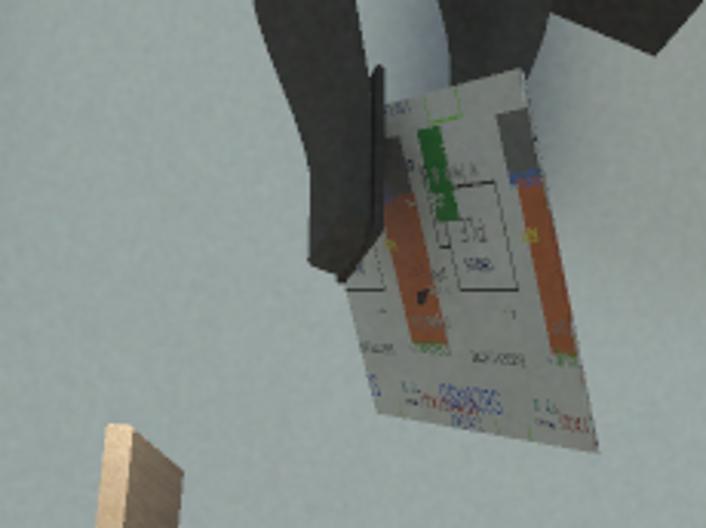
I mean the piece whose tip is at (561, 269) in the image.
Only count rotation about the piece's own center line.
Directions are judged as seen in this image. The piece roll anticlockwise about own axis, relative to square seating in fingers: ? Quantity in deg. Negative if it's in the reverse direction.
25
